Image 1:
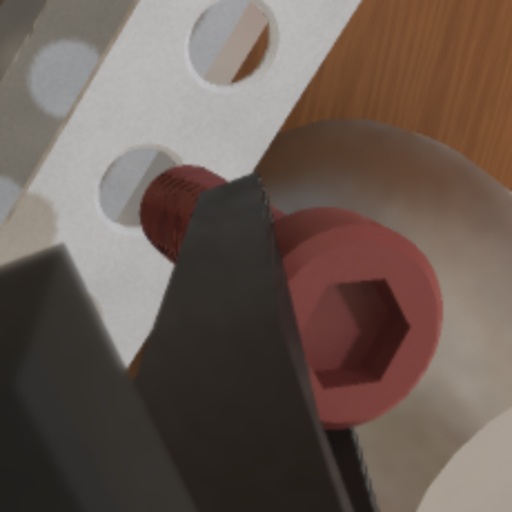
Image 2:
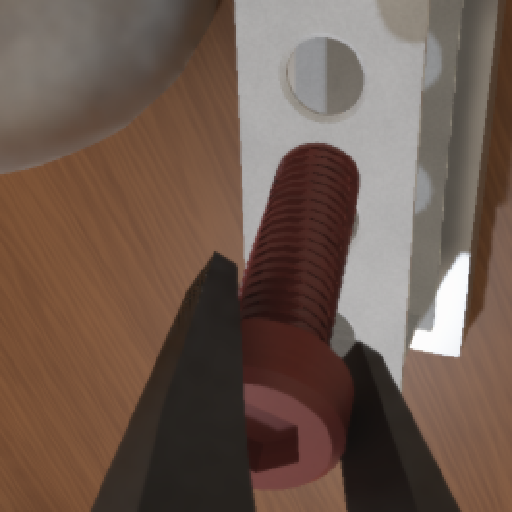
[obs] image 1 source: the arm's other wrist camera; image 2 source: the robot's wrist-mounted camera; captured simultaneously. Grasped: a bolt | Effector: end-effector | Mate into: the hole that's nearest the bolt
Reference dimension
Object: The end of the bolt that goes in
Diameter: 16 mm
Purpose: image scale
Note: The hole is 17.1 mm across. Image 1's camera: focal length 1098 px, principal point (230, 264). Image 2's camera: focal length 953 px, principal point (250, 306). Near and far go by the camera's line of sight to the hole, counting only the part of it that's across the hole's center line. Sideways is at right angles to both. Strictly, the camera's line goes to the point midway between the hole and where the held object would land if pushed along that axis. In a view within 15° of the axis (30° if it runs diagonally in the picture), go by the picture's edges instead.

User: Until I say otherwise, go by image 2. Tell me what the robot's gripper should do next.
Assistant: Swing the bolt's tail end 10° left and 8° up in the image, pivoting on its tip. Shift the bolt 9.6 mm left and 6.4 mm up in the image. Then guide it straight in.
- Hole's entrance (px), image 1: (142, 190)
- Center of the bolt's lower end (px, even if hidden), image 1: (183, 210)
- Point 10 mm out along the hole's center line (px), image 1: (160, 212)
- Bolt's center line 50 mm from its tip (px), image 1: (306, 299)
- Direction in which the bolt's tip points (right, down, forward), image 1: [-0.34, -0.27, 0.90]
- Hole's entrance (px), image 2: (323, 78)
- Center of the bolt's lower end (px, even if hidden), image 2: (318, 177)
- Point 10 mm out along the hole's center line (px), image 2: (307, 95)
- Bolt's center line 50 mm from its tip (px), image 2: (270, 370)
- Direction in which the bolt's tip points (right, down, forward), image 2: [0.19, -0.66, 0.73]
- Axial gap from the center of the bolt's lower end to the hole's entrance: 31.2 mm
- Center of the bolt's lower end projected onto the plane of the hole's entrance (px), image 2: (365, 114)
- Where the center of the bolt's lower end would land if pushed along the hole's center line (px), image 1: (121, 142)
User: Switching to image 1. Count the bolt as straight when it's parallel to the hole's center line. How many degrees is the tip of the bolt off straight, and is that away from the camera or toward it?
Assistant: 12°, away from the camera
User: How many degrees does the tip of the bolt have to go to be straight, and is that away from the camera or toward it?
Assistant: 12°, toward the camera
